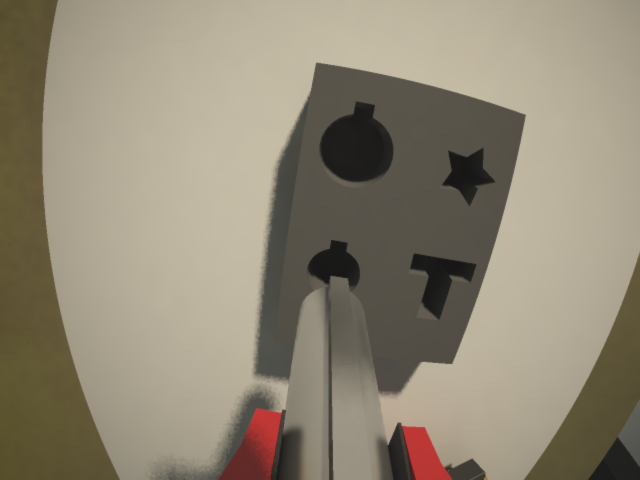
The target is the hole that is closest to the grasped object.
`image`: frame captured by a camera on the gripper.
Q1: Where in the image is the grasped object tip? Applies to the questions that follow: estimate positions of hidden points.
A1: (331, 313)
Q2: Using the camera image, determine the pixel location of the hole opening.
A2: (333, 274)
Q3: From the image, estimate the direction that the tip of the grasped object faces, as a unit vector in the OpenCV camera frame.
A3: [-0.02, -0.31, 0.95]
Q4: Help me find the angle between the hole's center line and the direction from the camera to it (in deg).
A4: 23 degrees
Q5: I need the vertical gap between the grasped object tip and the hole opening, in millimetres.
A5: 29.5 mm
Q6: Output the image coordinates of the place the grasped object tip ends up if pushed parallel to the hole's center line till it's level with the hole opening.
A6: (332, 273)
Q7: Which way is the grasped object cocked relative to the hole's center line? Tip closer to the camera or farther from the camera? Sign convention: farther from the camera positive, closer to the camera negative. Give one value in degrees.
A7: 0
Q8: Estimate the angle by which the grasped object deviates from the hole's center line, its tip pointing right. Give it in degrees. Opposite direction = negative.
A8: -1
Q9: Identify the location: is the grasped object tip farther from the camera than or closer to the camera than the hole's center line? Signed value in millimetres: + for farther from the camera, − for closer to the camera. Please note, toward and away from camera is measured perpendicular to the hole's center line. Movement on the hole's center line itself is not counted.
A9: -0.2
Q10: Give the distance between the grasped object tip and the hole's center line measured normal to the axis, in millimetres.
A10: 0.4 mm
